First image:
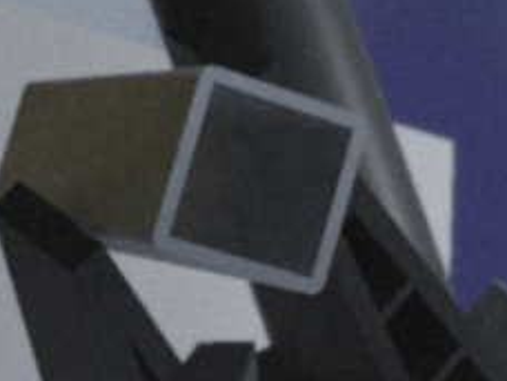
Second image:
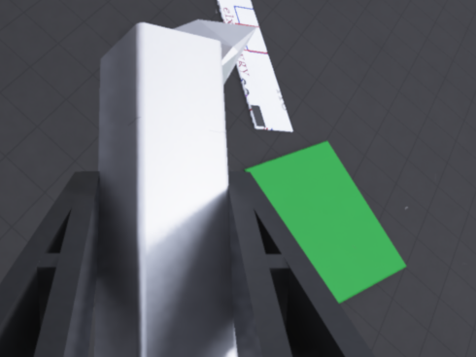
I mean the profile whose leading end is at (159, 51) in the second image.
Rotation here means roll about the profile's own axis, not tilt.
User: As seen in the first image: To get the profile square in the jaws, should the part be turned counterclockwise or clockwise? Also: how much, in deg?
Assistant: Clockwise, 28 degrees
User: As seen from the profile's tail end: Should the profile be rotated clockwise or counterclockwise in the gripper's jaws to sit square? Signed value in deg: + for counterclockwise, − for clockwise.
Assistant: 28
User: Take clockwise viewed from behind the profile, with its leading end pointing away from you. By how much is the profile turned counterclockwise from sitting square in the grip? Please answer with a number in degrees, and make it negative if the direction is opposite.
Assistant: -28
